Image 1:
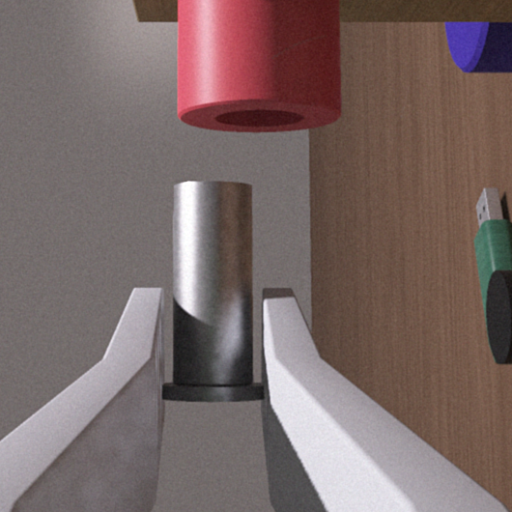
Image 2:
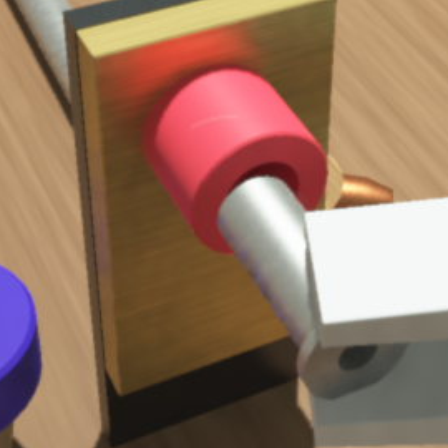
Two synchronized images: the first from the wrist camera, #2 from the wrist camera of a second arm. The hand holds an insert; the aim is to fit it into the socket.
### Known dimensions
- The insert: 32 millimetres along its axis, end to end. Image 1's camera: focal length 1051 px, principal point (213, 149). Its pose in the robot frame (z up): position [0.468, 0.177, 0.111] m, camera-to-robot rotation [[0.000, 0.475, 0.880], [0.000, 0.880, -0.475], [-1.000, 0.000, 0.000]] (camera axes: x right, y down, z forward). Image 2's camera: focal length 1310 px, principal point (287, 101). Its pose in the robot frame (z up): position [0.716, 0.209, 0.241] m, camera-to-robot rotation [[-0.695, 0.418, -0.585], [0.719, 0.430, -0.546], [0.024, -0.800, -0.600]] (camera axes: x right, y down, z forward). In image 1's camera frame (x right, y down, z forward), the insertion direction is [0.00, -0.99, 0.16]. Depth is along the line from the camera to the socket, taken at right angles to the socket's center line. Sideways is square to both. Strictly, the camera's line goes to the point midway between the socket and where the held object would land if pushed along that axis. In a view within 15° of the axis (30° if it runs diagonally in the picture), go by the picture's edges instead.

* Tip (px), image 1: (213, 186)
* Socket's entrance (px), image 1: (259, 118)
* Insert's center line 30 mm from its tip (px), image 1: (213, 386)
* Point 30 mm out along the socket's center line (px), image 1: (260, 322)
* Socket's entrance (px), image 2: (261, 196)
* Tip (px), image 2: (254, 209)
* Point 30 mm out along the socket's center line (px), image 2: (354, 321)
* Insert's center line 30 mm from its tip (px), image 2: (352, 346)
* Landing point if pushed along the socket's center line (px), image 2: (227, 173)
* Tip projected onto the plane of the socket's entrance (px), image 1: (213, 126)
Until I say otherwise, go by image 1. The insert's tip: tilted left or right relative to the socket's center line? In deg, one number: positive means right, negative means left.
0
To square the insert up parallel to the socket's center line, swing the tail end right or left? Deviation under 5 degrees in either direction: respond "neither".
neither
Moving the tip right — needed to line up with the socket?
Yes
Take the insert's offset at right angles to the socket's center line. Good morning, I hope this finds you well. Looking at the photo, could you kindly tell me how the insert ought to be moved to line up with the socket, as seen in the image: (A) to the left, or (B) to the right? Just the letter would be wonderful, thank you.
B
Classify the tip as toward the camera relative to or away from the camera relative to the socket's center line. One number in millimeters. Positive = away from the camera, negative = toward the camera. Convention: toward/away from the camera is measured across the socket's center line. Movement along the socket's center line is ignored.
+5.8
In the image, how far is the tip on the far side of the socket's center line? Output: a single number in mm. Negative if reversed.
+5.8
